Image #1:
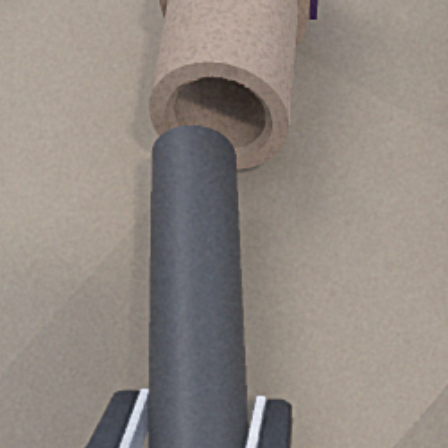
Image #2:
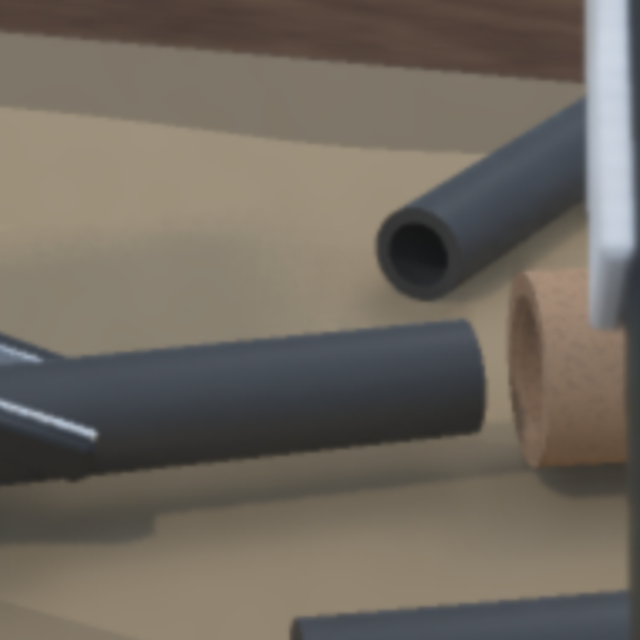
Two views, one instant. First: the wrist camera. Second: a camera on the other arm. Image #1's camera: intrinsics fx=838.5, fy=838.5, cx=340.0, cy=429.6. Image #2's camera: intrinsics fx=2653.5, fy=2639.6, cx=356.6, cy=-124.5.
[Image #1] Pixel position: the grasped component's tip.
[194, 157]
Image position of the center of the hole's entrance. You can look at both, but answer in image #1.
[219, 119]
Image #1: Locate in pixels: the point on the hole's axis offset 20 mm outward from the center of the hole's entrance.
[207, 215]
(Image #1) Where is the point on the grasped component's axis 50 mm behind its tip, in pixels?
[198, 432]
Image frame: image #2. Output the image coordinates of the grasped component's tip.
[468, 376]
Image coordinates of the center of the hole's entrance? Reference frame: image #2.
[527, 368]
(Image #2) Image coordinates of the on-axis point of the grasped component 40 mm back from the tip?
[134, 411]
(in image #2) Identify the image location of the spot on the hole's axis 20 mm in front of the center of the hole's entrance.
[357, 378]
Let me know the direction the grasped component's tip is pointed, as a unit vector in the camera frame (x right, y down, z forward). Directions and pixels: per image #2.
[0.96, -0.05, 0.26]
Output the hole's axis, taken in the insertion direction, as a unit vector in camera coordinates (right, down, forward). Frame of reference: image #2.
[0.99, -0.03, 0.15]
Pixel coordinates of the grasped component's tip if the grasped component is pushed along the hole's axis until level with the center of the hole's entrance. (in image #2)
[520, 373]
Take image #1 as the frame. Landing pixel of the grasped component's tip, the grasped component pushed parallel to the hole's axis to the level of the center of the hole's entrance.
[198, 129]
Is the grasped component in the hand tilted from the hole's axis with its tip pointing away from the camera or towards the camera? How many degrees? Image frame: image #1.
away, 2°
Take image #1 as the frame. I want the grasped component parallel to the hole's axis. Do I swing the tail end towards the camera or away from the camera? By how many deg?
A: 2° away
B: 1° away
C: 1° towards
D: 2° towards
A
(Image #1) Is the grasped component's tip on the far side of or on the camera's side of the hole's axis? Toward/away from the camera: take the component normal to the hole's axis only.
far side
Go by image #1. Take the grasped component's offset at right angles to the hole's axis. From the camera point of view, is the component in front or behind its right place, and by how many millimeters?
Behind, 2.9 mm
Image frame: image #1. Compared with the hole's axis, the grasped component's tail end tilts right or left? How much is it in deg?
right, 7°
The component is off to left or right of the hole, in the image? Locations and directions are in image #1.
Left
